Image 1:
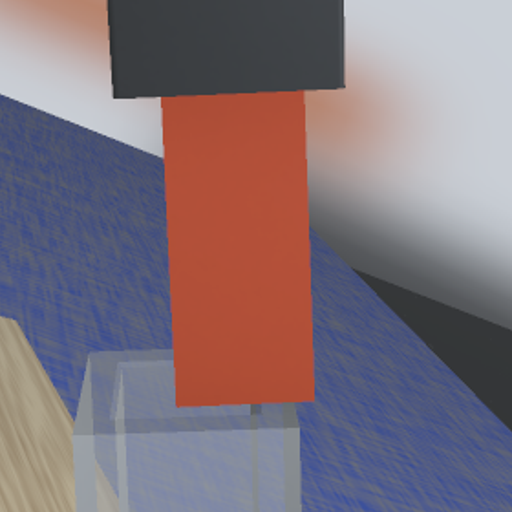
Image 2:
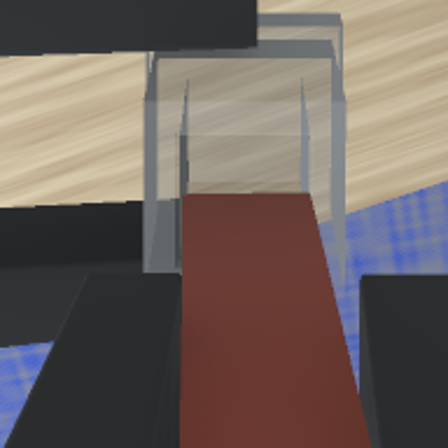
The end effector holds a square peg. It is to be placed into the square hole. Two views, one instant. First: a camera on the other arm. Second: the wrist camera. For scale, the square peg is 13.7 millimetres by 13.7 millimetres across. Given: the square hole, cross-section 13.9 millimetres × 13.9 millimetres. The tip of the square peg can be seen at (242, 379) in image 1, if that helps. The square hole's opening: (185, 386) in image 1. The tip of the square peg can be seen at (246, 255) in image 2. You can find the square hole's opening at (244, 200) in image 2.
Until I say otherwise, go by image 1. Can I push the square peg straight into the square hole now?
Not yet. Swing the square peg's back end 2° closer to the camera, pivoting on its tip. Move the square peg 5.9 mm left. Then slide it straight in.
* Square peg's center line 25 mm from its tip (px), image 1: (232, 142)
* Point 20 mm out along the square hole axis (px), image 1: (178, 199)
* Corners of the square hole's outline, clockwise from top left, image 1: (121, 363), (248, 359), (256, 412), (114, 417)
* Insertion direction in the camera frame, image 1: [0.03, 0.99, 0.17]
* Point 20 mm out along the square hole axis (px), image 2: (244, 273)
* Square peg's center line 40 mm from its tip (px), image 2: (264, 436)
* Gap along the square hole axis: 0.5 mm
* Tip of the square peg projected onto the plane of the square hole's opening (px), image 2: (246, 253)
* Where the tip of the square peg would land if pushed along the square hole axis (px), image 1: (242, 383)

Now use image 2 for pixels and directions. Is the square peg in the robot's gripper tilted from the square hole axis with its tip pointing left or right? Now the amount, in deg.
Left, 2°

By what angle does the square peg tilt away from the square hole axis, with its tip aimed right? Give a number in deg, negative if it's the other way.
-2
